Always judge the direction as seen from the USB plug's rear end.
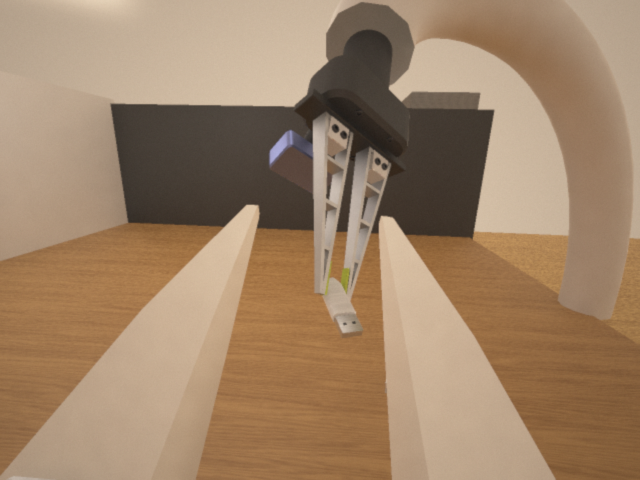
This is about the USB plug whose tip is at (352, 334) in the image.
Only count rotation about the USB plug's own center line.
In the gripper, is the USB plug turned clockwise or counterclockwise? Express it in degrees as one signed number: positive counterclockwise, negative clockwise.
-31

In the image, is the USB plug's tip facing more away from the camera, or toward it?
toward
